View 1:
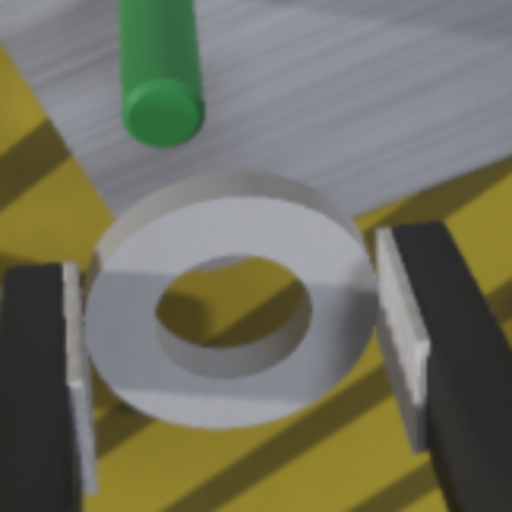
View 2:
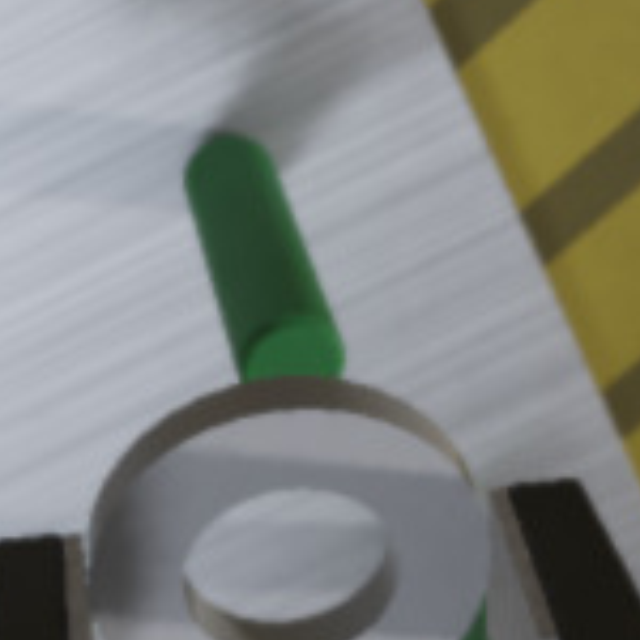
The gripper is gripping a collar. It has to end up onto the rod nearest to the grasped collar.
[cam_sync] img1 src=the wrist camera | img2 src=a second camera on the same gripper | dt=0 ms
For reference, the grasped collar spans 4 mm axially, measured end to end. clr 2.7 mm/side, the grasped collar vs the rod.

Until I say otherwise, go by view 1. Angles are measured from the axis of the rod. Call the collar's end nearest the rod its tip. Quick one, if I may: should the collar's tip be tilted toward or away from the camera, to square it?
Toward

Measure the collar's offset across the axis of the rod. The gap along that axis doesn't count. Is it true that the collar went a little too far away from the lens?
Yes

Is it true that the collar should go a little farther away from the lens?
No

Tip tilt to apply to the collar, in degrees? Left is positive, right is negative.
-3°

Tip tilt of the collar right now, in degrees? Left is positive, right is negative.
+3°

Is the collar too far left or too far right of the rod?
right

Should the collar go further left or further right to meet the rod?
left

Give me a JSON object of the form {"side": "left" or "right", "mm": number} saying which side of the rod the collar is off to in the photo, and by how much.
{"side": "right", "mm": 4.8}
